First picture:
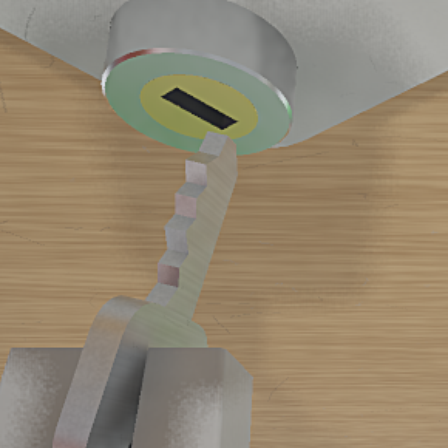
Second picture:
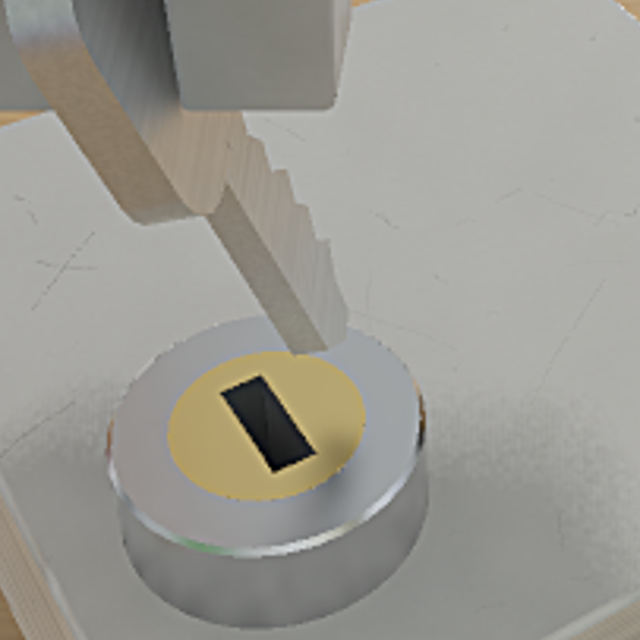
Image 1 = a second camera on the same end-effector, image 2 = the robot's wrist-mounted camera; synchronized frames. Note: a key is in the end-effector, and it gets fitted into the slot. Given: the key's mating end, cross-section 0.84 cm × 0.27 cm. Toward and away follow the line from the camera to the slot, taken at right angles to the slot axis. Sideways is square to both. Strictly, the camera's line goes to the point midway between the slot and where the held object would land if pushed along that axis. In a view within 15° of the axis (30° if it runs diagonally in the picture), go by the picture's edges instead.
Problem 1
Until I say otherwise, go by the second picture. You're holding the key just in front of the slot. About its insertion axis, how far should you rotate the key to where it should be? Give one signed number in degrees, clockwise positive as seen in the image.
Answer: -34°
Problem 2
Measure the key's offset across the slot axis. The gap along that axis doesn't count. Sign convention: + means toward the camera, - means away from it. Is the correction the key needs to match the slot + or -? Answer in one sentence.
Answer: The correction is +.
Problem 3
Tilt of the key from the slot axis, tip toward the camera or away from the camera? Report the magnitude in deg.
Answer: 5° away
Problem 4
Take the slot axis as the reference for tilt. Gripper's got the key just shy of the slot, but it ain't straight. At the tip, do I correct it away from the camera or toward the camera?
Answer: Toward
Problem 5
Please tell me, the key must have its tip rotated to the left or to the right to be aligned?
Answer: To the left.
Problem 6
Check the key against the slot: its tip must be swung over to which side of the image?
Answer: Left
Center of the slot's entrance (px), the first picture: (200, 109)
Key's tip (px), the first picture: (222, 137)
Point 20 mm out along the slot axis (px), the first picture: (184, 247)
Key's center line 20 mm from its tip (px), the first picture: (172, 288)
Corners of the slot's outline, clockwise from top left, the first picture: (160, 96), (176, 86), (238, 121), (222, 129)
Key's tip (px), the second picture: (330, 328)
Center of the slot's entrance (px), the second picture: (267, 423)
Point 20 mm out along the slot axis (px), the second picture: (242, 222)
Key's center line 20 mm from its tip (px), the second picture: (226, 153)
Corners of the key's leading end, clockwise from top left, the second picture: (314, 317), (349, 311), (346, 339), (311, 345)
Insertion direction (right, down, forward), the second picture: [-0.03, 0.79, 0.61]
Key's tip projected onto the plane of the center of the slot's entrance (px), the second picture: (335, 390)
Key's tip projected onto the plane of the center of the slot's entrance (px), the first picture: (226, 92)
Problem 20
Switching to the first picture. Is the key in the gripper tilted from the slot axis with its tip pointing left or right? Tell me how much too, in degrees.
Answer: 11° right
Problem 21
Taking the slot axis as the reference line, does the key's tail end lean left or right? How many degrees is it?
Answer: 11° left
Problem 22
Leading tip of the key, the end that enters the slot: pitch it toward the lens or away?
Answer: Away
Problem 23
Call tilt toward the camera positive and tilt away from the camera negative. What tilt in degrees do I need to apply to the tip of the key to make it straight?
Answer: -14°
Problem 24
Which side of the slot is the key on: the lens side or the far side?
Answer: the lens side
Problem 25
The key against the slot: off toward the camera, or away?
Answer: toward the camera
